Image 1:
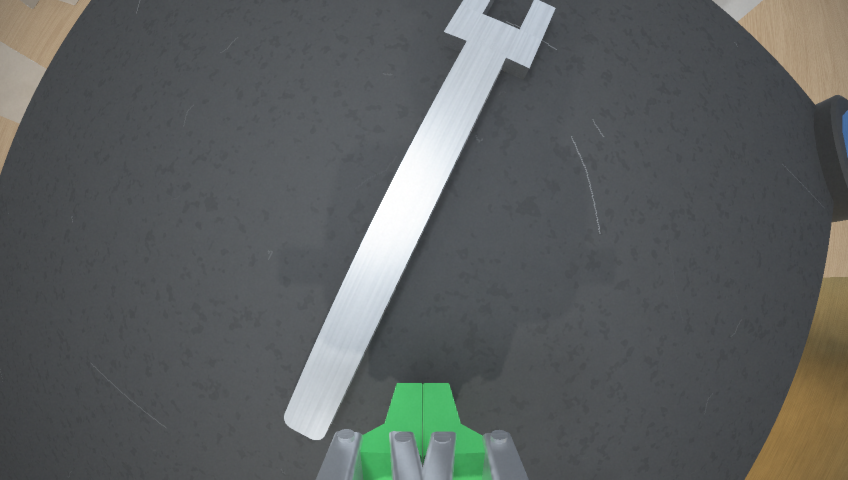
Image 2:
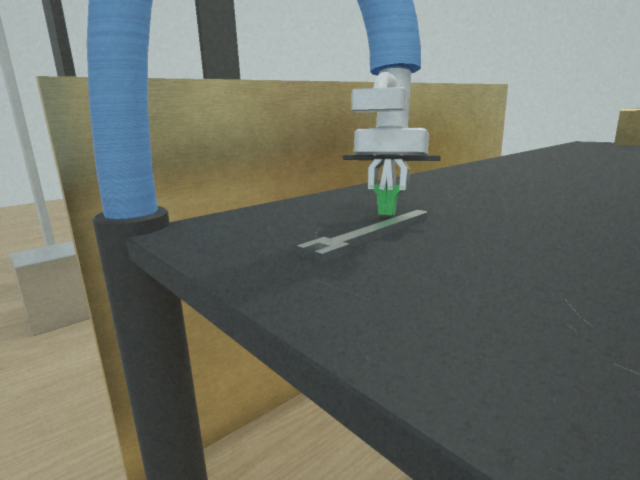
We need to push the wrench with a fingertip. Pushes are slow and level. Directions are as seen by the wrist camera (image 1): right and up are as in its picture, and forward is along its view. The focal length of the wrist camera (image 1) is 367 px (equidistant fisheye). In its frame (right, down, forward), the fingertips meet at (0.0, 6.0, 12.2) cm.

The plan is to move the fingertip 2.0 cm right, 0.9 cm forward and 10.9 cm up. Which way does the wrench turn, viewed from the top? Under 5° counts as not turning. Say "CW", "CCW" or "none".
none

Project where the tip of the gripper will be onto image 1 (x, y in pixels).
(477, 110)

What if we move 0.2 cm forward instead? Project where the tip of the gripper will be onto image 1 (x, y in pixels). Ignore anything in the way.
(422, 405)

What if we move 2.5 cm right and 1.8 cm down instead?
(488, 446)

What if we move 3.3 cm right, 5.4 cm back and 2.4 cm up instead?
(574, 411)
